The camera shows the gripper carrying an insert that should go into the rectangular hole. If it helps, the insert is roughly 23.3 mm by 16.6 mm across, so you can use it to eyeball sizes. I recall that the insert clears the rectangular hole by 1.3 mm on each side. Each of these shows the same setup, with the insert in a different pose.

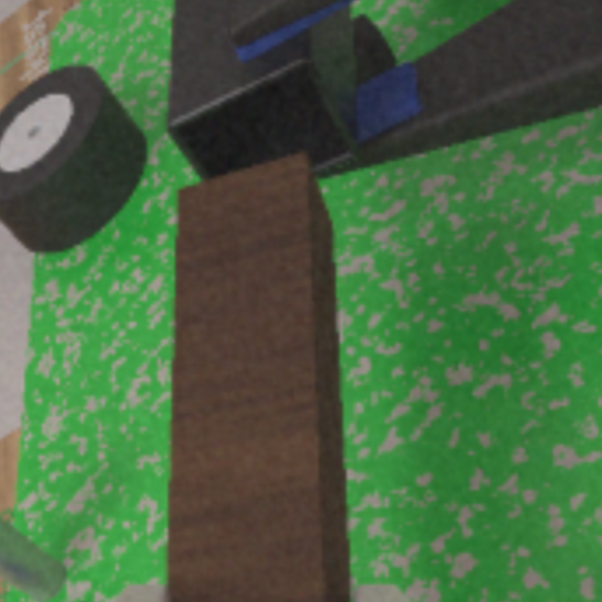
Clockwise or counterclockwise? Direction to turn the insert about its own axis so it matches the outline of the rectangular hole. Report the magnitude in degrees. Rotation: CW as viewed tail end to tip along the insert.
9.0 deg counterclockwise

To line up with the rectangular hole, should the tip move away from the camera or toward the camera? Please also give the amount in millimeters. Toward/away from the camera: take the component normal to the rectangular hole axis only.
1.4 mm away

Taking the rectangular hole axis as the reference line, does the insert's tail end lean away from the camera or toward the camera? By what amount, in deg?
1.3 deg away

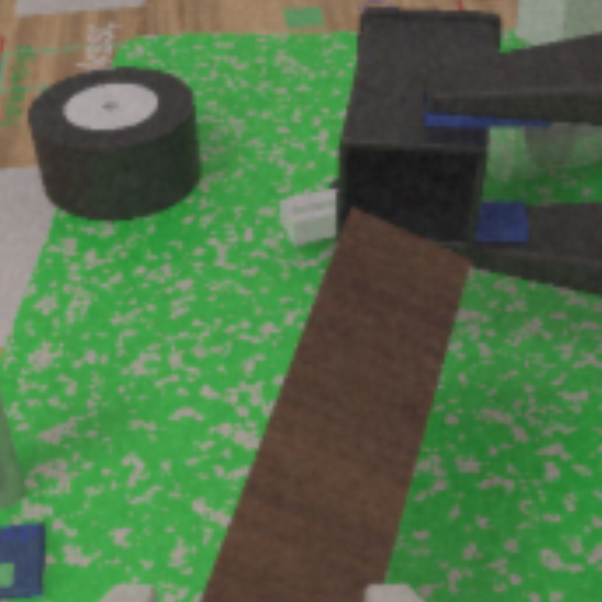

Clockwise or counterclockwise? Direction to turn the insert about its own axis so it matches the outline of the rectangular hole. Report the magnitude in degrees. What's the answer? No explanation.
18.3 deg counterclockwise

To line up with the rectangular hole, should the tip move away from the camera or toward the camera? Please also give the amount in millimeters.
5.0 mm away

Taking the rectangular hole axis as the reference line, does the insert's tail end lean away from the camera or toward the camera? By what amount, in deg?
3.7 deg away

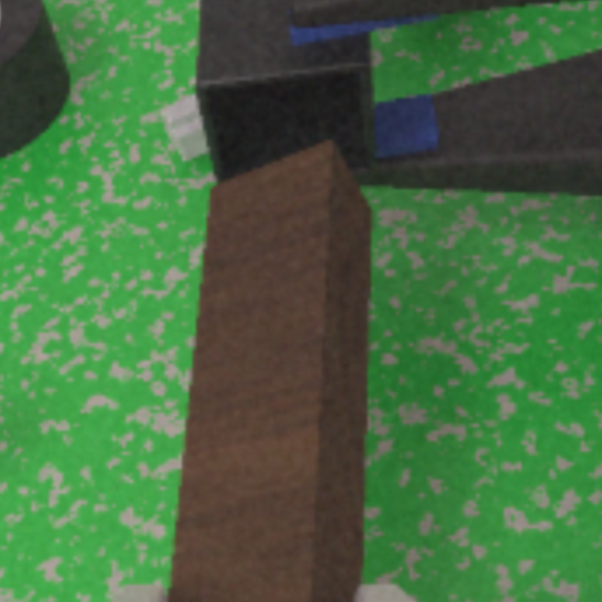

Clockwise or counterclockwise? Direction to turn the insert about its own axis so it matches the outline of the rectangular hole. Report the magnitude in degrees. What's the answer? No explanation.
20.3 deg clockwise

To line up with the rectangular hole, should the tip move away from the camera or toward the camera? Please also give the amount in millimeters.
4.4 mm toward

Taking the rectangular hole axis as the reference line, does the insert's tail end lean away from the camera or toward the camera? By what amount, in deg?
1.8 deg away

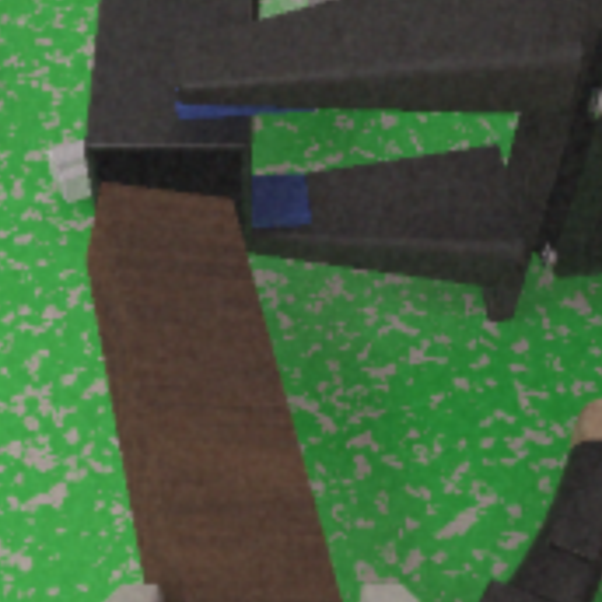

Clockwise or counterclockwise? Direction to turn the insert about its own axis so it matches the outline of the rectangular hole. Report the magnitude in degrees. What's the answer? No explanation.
18.4 deg counterclockwise

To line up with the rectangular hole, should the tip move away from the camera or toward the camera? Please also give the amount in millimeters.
1.8 mm away

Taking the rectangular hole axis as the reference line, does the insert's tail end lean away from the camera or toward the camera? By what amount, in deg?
2.3 deg toward

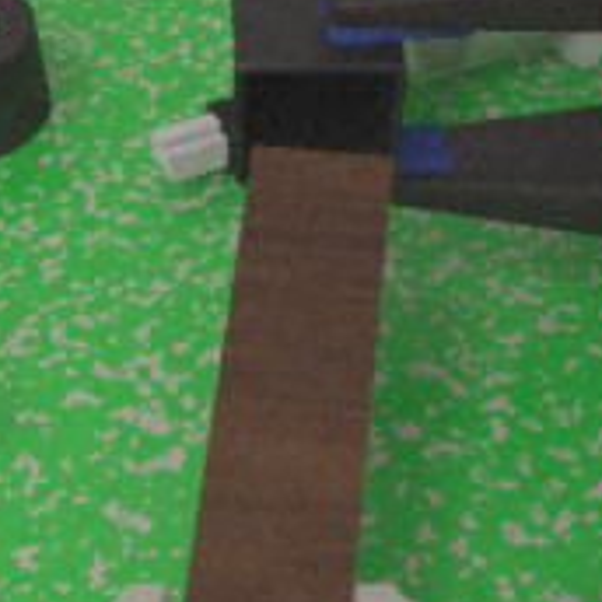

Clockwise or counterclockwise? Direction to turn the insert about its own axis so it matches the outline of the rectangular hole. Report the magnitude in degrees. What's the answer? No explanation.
0.0 deg

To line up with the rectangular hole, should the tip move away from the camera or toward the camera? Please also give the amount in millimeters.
2.5 mm toward

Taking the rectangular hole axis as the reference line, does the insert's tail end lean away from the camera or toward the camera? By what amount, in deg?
9.5 deg away

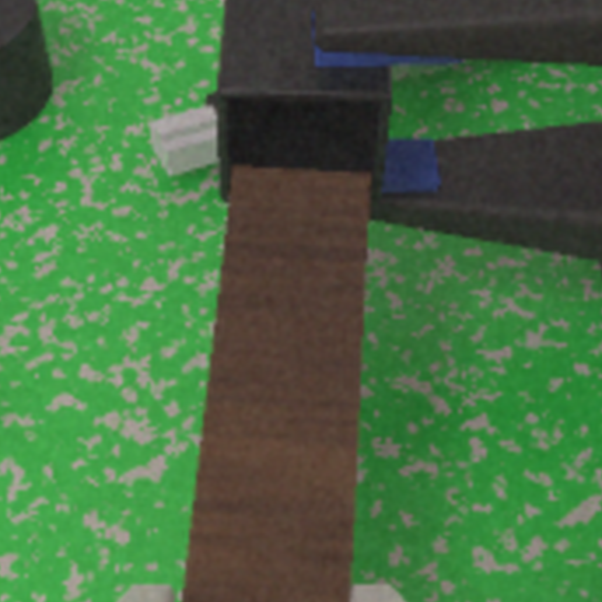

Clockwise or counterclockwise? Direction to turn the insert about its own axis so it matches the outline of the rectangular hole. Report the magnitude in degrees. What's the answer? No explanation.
0.0 deg

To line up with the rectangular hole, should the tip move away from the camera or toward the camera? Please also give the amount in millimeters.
5.1 mm toward

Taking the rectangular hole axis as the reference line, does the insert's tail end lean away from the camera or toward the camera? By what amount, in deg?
3.3 deg away

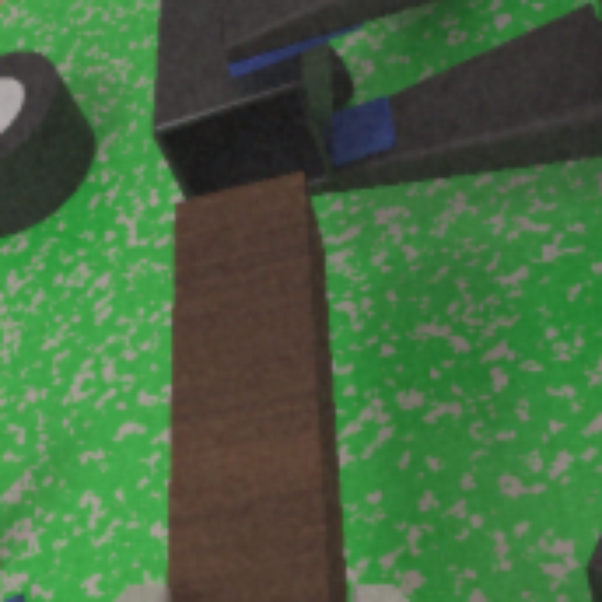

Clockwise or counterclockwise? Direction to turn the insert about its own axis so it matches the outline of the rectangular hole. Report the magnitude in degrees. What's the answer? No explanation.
4.3 deg counterclockwise

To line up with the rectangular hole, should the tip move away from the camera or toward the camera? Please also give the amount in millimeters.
1.7 mm away

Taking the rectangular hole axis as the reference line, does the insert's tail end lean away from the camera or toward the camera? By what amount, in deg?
1.1 deg toward

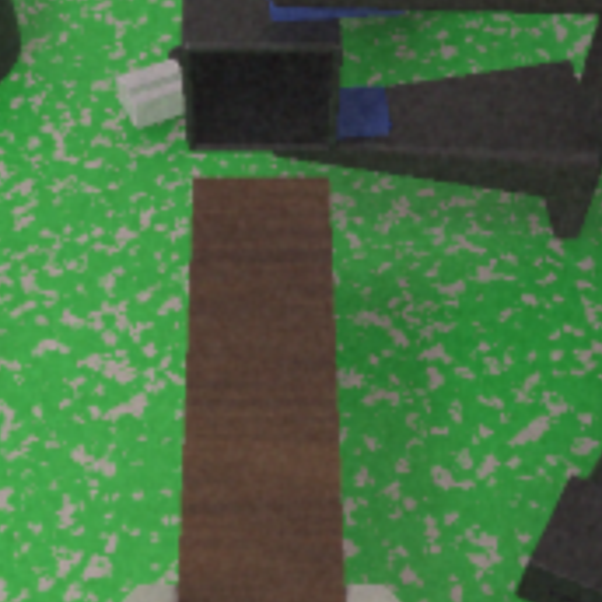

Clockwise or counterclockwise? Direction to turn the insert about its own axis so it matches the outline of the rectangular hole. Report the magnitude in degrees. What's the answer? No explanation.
0.0 deg

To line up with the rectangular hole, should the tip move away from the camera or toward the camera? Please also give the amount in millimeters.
0.0 mm

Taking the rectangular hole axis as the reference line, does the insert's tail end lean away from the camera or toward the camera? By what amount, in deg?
0.0 deg
